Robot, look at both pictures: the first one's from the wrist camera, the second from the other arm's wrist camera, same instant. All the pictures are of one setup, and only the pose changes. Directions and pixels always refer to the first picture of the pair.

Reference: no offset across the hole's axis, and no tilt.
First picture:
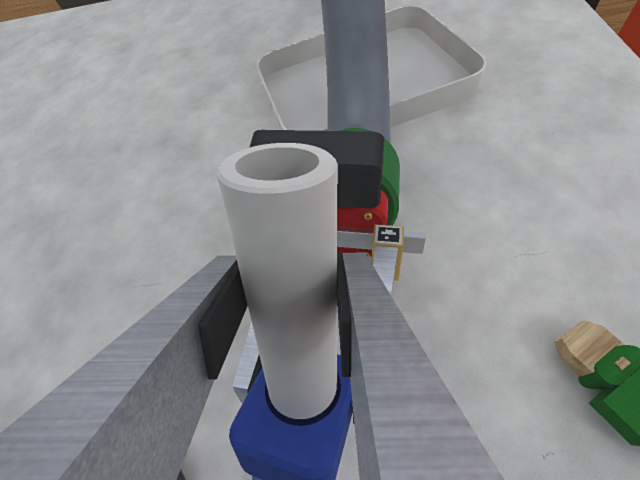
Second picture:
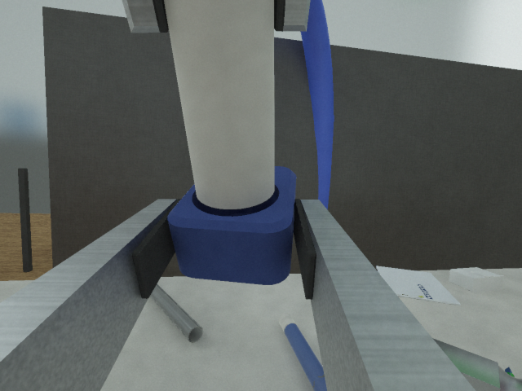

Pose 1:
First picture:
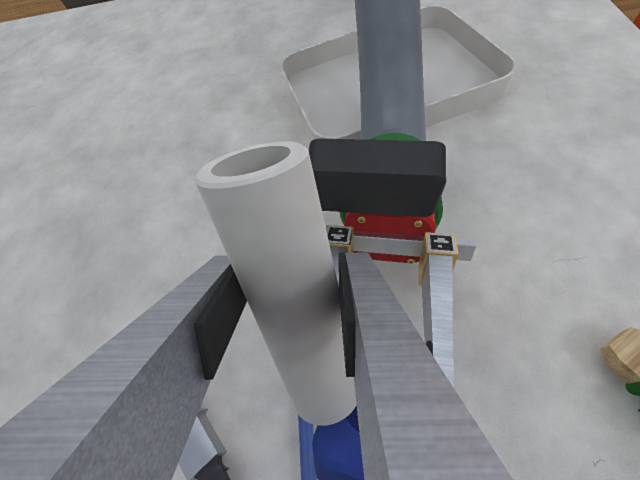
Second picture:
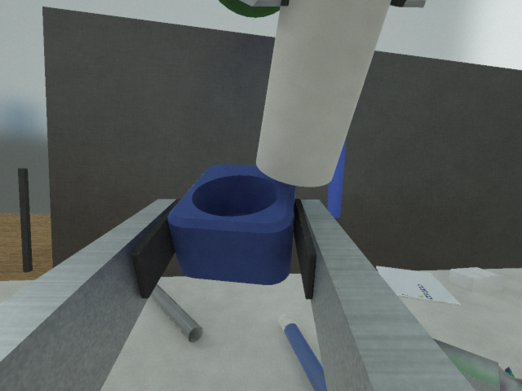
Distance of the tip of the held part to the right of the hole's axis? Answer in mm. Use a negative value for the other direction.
-20.6
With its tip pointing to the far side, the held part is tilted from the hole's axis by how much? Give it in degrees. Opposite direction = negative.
-3
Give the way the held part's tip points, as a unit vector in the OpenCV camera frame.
[0.19, 0.82, 0.53]

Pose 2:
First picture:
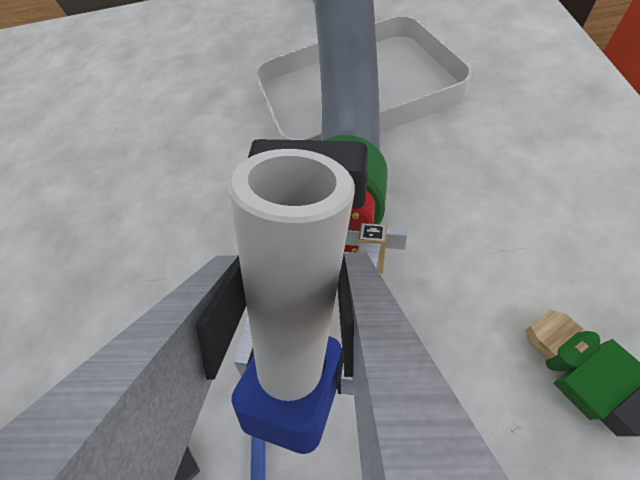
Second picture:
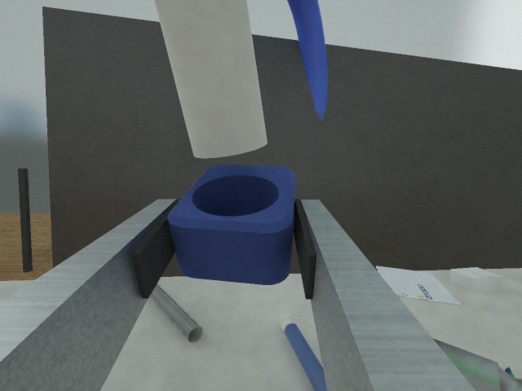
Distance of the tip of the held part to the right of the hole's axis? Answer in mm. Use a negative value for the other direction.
-2.2
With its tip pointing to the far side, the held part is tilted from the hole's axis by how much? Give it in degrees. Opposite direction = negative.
9
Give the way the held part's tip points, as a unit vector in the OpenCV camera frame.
[-0.08, 0.71, 0.70]

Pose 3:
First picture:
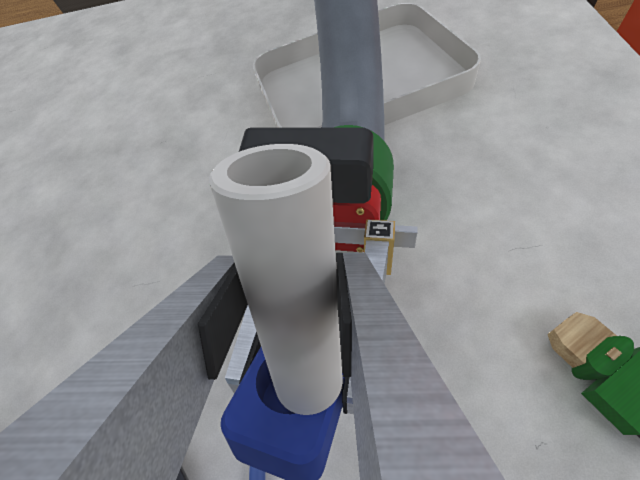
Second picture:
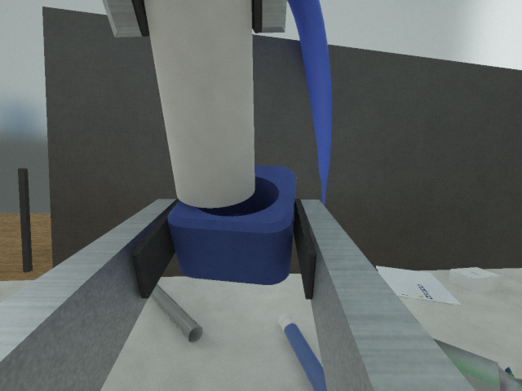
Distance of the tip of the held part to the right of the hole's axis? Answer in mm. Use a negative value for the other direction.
6.0
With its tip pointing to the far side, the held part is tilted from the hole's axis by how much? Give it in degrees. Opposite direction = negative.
1
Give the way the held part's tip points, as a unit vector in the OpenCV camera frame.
[0.06, 0.78, 0.62]
